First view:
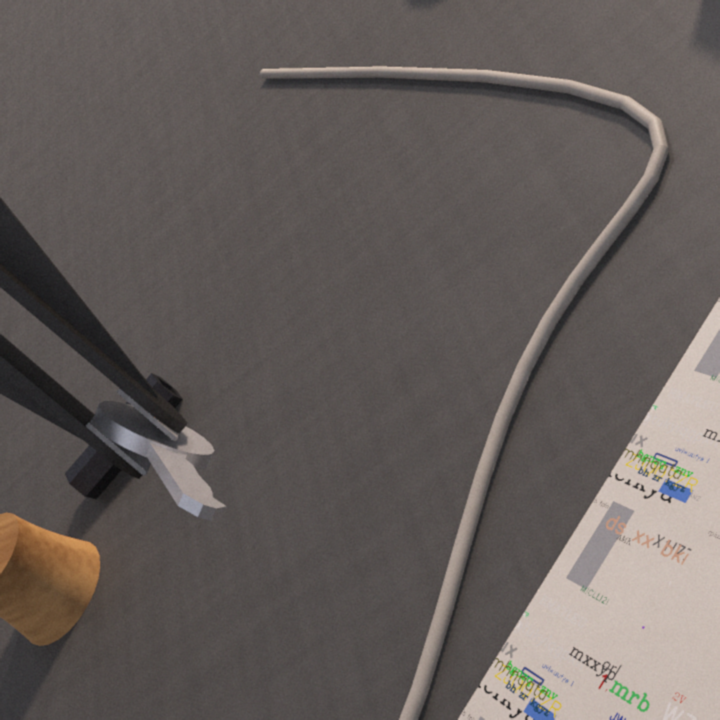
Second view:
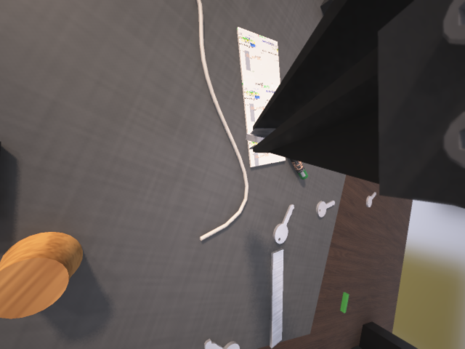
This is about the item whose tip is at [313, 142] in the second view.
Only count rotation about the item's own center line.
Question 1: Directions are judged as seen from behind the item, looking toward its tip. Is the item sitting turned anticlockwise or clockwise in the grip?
Clockwise
